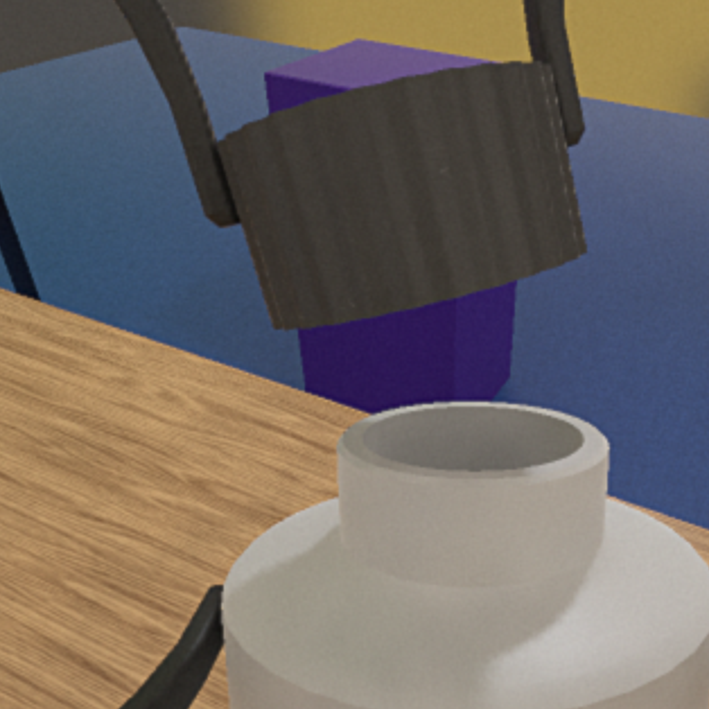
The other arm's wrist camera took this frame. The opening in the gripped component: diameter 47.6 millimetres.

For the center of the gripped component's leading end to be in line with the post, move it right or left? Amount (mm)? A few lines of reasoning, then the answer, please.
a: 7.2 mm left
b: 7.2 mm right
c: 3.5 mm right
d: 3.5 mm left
Leading end at (431,286), post at (473,434)
Gap along the axis ≈ 25.8 mm
Pushed straight on, it lands at (431,437)
Its miss has a component of 41.8 px left
Scale that way ≈ 5.8 px/mm
Offset = 41.8 / 5.8 = 7.2 mm
=> b
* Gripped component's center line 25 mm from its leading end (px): (391,128)
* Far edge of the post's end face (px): (470,402)
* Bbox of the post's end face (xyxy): [342, 402, 603, 478]
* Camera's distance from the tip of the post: 13.4 cm
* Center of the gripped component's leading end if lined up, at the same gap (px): (475,285)
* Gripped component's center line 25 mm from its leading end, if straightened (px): (430,124)
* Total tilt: 14°
